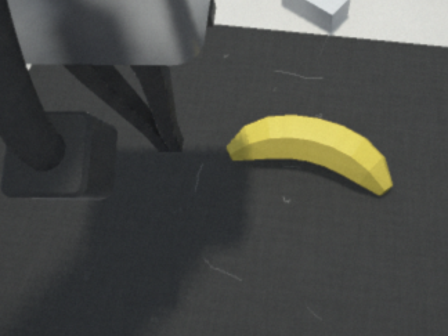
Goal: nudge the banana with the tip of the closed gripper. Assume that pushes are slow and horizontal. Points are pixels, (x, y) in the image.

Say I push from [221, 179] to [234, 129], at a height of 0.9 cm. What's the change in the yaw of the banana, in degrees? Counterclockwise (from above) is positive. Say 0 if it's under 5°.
-22
